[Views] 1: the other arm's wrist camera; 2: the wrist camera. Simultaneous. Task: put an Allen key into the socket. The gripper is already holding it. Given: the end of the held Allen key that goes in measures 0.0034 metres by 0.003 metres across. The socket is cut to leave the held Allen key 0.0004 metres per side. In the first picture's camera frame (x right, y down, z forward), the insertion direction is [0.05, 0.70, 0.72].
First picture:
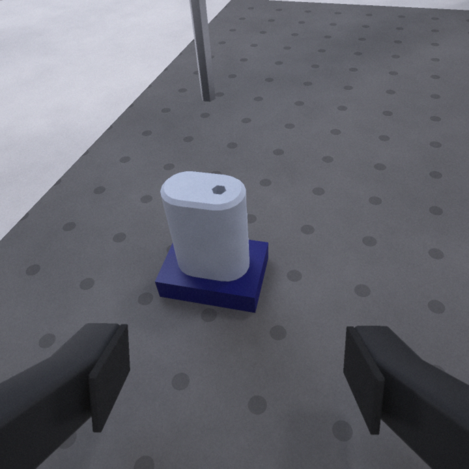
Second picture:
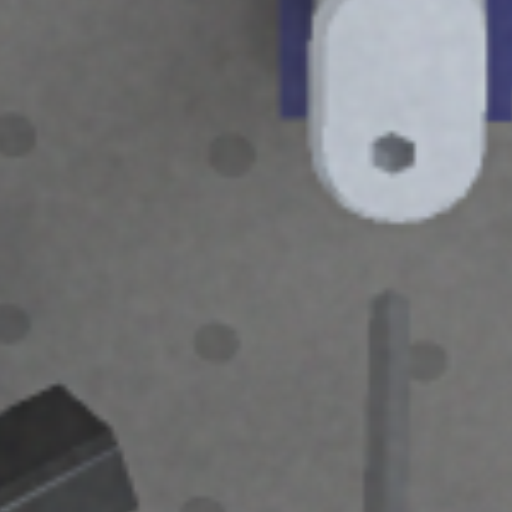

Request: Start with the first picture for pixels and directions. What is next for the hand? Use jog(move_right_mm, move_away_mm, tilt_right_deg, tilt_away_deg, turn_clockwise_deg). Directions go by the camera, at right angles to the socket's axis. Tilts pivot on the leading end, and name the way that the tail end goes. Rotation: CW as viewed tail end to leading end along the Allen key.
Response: jog(0.0, 0.0, 0, 0, 0)
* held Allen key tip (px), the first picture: [208, 98]
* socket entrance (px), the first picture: [219, 189]
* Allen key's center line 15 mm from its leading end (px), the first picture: [201, 32]
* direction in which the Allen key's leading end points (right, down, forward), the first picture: [0.05, 0.70, 0.72]
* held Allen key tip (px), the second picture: [389, 306]
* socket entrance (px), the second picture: [392, 153]
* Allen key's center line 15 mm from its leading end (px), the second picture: [387, 407]
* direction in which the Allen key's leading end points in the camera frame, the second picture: [0.01, -0.45, 0.89]
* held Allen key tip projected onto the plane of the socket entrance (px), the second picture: [392, 153]
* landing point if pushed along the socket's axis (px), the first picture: [219, 189]
